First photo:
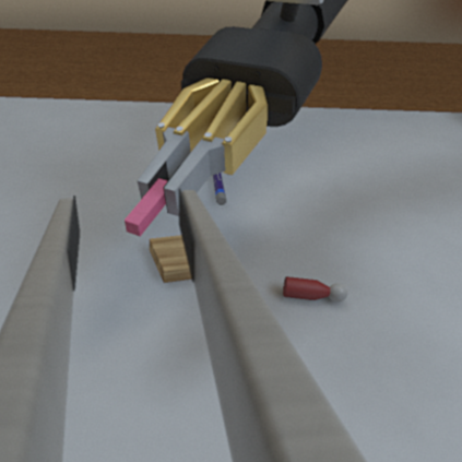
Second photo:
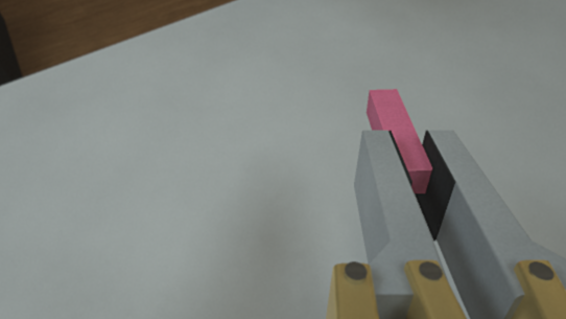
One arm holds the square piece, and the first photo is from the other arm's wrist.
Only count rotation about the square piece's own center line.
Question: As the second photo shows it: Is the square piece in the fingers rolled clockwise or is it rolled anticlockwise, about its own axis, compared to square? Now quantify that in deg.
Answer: Anticlockwise, 2°

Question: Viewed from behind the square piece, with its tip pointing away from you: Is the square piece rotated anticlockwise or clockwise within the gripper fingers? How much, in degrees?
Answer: Anticlockwise, 2°

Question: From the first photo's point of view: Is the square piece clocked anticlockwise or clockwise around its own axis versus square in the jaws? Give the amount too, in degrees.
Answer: Clockwise, 2°
